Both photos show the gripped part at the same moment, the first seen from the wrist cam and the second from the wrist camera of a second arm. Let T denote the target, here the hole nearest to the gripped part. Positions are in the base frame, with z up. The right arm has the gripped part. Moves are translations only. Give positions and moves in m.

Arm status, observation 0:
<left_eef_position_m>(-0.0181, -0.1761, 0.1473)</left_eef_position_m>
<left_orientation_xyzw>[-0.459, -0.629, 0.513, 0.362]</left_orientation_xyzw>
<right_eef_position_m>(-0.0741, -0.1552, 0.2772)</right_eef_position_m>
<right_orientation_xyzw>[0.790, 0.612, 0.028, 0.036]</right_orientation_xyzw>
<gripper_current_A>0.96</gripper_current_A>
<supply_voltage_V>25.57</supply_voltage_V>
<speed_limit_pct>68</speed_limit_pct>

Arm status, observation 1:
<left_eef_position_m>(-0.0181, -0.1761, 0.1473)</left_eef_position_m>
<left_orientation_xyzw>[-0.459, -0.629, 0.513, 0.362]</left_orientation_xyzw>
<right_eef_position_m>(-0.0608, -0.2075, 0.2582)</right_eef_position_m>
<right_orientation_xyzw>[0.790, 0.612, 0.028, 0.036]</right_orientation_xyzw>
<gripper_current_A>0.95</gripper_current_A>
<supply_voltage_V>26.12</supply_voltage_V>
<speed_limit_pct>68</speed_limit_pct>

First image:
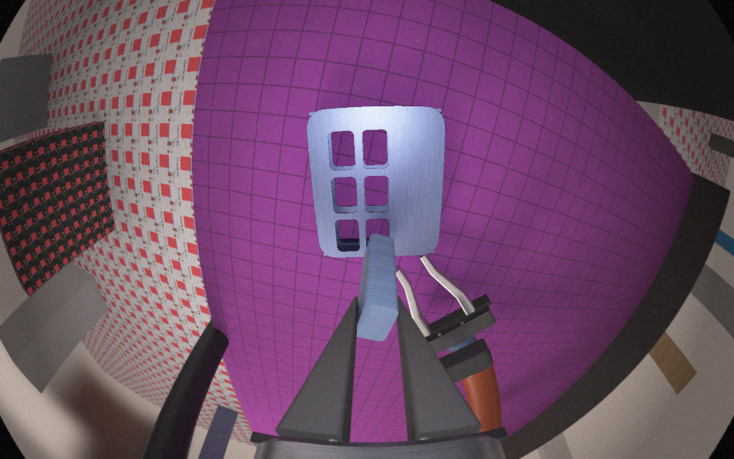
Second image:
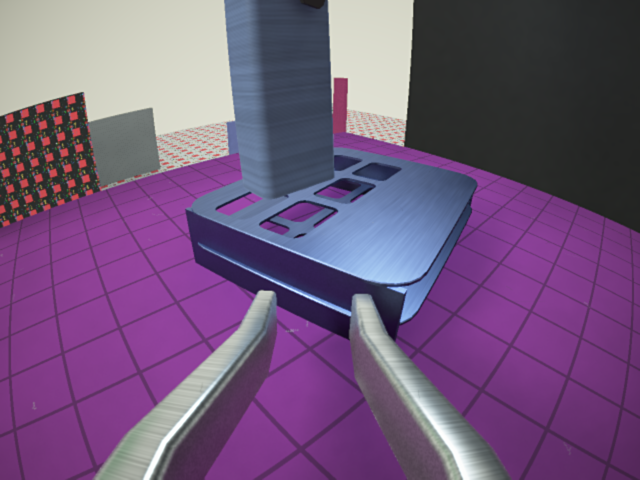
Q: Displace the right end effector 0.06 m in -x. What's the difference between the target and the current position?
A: (-0.0600, 0.0000, 0.0000)
